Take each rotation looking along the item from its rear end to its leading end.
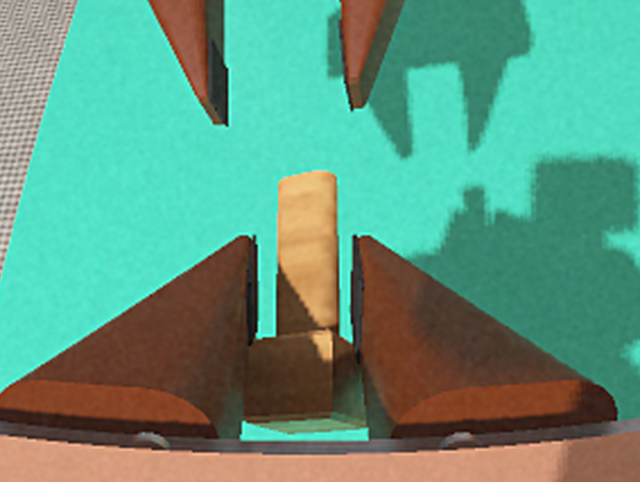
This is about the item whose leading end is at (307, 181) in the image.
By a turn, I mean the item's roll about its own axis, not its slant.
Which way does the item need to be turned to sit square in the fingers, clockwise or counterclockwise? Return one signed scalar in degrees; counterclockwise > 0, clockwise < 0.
-26
